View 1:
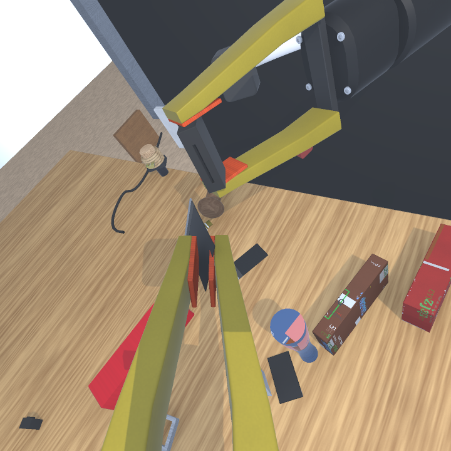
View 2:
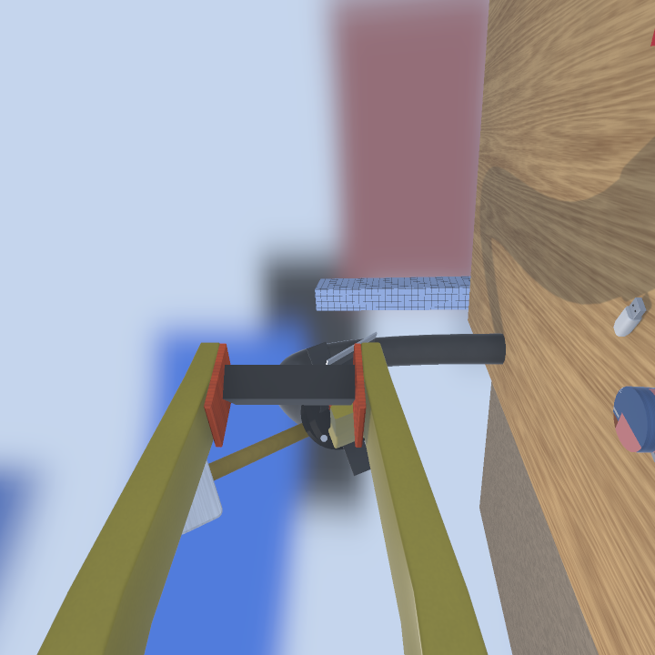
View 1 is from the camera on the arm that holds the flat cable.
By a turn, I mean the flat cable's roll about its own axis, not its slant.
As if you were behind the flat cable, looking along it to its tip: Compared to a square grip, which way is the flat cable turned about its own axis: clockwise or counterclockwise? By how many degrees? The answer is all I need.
clockwise, 12°
